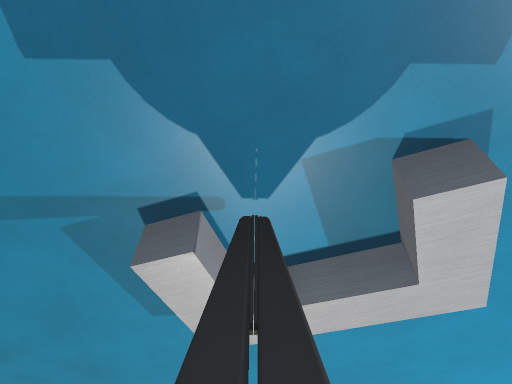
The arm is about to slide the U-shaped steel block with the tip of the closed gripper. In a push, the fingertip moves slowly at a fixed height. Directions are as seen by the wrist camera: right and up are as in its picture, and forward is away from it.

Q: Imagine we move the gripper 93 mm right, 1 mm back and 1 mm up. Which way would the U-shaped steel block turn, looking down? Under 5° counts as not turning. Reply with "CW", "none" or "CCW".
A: CW
